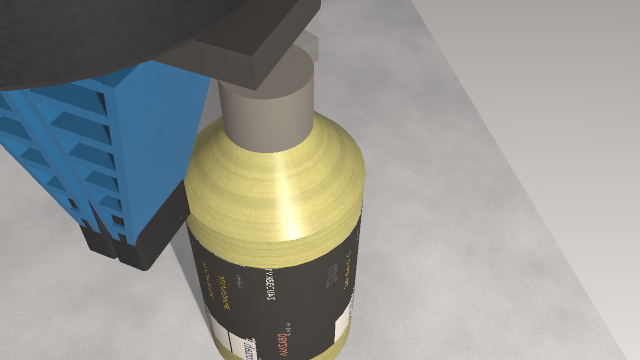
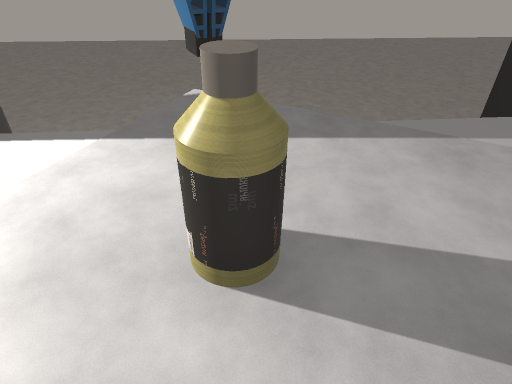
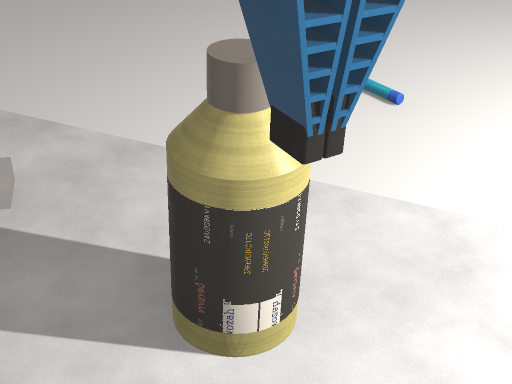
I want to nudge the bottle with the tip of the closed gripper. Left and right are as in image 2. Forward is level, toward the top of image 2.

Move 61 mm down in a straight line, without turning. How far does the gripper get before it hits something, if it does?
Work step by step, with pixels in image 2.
Path of the gripper's tip: (204, 51) to (210, 139)
Height above the table: 122 mm to 62 mm
After 52 mm, the body of the gripper hits the bottle at (251, 51).
Answer: About 52 mm
